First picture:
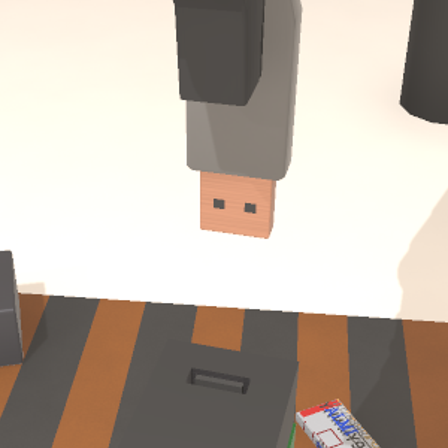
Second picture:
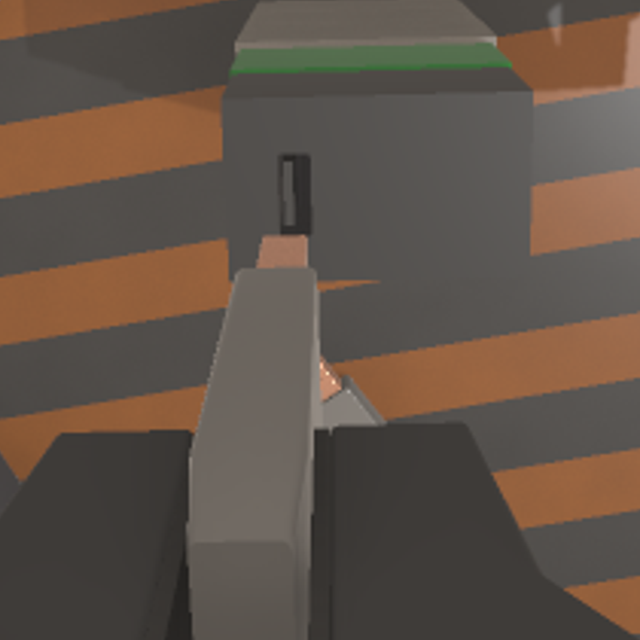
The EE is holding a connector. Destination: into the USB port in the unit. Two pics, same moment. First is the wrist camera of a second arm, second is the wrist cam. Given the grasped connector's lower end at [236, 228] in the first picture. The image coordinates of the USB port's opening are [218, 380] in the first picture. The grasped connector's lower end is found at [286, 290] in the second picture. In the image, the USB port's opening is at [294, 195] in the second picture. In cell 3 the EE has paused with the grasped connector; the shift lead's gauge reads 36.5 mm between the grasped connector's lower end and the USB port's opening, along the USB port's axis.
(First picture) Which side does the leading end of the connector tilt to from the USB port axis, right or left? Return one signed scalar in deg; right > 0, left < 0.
0

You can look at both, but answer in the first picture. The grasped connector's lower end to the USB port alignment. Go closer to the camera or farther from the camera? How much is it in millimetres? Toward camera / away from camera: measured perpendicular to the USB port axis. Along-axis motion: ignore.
Farther, 1.3 mm

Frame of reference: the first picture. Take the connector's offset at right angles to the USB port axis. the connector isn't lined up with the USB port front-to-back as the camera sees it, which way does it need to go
back, away from the camera

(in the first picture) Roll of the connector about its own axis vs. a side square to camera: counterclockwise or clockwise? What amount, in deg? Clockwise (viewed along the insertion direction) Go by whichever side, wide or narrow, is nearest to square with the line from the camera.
Clockwise, 12°

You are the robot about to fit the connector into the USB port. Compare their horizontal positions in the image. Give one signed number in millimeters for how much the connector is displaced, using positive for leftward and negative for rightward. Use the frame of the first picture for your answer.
-2.7 mm

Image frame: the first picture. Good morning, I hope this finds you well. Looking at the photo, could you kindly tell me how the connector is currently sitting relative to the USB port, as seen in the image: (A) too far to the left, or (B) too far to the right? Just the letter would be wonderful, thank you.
B
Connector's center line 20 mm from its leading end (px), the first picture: [240, 121]
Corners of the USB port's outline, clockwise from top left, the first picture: [191, 367], [251, 378], [245, 394], [185, 383]
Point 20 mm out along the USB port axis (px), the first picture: [219, 299]
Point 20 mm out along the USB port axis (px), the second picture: [288, 252]
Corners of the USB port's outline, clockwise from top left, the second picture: [276, 154], [310, 153], [312, 235], [279, 236]
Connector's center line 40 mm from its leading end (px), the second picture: [250, 592]
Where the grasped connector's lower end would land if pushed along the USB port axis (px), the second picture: [298, 176]
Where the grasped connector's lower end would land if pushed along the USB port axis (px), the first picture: [231, 385]

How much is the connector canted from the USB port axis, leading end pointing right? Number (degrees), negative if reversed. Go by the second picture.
0
